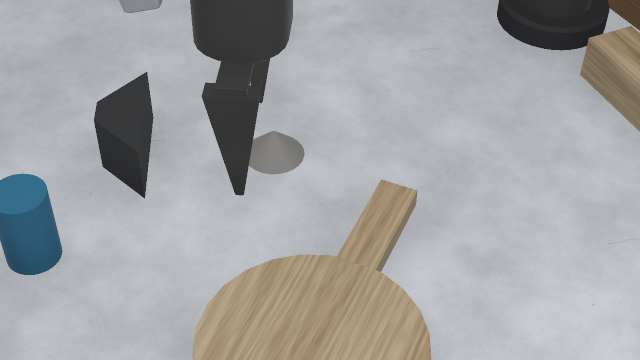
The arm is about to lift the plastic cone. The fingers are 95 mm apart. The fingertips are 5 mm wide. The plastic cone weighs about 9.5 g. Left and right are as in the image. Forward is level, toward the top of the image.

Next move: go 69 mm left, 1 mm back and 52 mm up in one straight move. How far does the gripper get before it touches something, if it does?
All the way
